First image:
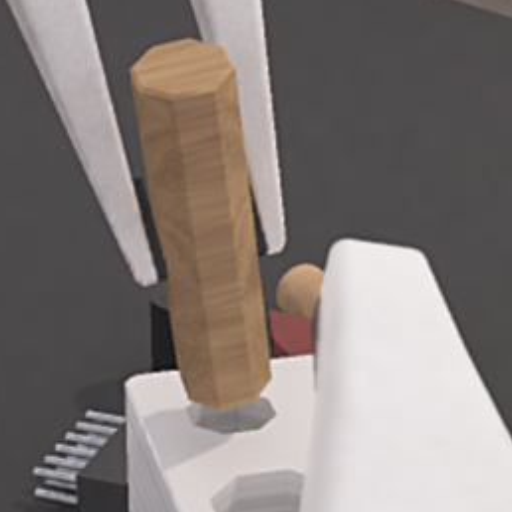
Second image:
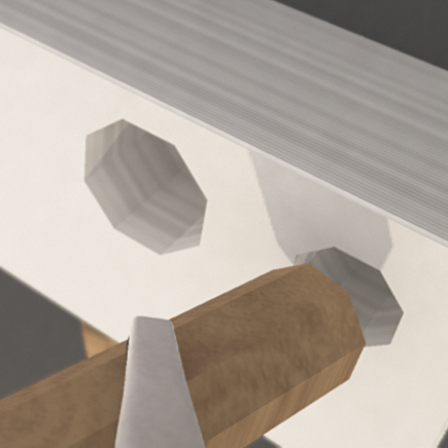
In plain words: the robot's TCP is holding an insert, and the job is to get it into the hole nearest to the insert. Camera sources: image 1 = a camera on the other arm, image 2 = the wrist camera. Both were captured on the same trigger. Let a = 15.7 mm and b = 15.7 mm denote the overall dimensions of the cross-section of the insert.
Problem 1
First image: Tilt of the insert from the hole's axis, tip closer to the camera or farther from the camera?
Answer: farther
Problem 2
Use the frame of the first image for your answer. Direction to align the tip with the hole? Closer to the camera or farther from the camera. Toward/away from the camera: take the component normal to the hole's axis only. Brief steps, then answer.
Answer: The first image: tip at (226, 380), hole at (231, 411)
The second image: tip at (313, 321), hole at (342, 299)
Let g be the gap along the axis, d the offset away from the first image's camera, and s the offset to the right in the first image
s ≈ -0.9 mm
In the first image it looks 5.6 mm out along the axis: 0.88 g + 0.48 d = 5.6
In the second image it looks -1.2 mm across the axis (right is positive): 1.0 d - 0.02 s = -1.2
Solving: g = 7.0 mm, d = -1.2 mm
=> farther
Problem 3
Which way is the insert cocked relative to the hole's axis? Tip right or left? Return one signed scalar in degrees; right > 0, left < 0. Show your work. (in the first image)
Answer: Tip at (226, 380)
50 mm back along its center line: (194, 157)
If it were straight, that would be at (224, 118)
The difference has a component of 29.9 px left
At about 6.02 px/mm, that's 29.9 / 6.02 = 5.0 mm
Its rear end leans asin(5.0 / 50) = 6° that way, so its tip points right
=> 6
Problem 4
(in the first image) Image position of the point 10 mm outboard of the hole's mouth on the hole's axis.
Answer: (230, 363)
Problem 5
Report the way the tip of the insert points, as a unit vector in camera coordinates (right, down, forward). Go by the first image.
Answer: [0.10, 0.74, 0.67]
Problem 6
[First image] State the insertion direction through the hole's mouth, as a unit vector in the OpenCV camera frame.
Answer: [0.00, 0.89, 0.45]
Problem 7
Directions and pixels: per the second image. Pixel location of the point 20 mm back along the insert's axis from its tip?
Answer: (205, 381)
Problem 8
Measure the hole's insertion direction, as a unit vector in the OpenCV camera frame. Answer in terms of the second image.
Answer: [0.60, -0.51, 0.62]
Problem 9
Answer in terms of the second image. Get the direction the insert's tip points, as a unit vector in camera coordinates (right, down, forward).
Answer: [0.75, -0.27, 0.61]
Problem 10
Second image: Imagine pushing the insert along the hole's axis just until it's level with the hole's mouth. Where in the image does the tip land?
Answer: (338, 290)
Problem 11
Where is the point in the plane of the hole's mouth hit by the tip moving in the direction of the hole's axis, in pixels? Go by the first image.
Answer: (226, 414)
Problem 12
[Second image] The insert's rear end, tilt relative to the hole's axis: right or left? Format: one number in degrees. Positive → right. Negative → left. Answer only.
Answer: -15
